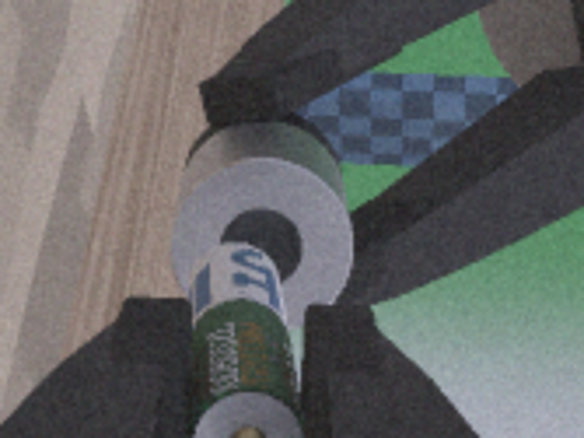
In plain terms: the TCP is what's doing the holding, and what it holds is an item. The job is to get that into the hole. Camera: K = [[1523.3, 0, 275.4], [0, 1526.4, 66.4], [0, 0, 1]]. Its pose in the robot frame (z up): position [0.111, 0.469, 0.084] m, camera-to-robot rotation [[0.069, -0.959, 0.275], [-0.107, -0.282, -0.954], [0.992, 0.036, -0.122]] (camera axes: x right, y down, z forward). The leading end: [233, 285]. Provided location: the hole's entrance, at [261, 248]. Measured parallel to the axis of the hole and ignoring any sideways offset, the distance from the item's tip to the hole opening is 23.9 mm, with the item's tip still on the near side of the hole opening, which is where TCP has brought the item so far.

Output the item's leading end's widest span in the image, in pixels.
88 px

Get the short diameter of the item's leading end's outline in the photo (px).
84 px

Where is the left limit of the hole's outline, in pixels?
[219, 246]

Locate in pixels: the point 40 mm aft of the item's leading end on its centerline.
[246, 426]

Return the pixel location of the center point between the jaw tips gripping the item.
[246, 365]

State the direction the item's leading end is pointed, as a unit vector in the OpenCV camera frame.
[-0.06, -0.17, 0.98]

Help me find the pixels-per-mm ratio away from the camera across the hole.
7.4

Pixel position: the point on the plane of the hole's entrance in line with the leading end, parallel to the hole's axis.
[238, 224]

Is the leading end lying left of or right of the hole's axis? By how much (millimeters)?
left, 3.1 mm

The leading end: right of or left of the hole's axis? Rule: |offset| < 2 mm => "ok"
left

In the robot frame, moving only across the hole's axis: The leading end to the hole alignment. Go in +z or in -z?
+z

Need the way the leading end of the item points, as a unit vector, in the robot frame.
[0.43, -0.88, -0.18]

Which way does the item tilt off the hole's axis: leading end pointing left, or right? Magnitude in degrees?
left, 3°

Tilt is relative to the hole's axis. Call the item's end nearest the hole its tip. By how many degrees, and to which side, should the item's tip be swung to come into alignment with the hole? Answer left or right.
3 degrees, right

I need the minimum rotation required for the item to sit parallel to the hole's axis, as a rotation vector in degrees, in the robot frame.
[-3, -1, 1]

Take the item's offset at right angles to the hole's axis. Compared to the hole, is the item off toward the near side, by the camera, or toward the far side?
Toward the near side, 3.0 mm.

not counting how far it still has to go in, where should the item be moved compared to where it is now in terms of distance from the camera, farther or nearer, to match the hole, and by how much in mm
farther, 3.0 mm

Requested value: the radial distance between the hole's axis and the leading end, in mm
4.4 mm
